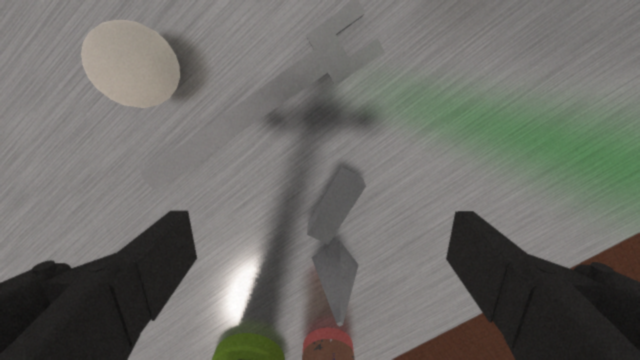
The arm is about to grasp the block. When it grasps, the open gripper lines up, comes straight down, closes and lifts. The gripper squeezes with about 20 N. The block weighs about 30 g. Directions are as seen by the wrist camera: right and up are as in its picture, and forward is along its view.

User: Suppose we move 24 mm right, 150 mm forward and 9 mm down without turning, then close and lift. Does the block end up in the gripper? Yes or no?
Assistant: Yes

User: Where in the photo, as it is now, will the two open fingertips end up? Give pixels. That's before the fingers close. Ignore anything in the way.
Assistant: (289, 213) and (401, 213)

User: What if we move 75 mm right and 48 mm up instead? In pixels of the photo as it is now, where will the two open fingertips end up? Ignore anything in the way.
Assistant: (368, 123) and (626, 123)

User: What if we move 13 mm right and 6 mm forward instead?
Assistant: (228, 232) and (473, 233)

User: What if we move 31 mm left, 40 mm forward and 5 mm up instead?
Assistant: (171, 211) and (362, 212)

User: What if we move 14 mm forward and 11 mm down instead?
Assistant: (206, 251) and (436, 252)

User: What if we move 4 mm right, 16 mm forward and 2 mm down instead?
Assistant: (215, 232) and (441, 232)

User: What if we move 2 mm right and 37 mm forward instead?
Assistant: (226, 221) and (421, 222)

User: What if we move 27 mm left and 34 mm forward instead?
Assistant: (172, 222) and (371, 223)

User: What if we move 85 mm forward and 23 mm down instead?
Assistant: (245, 243) and (394, 243)
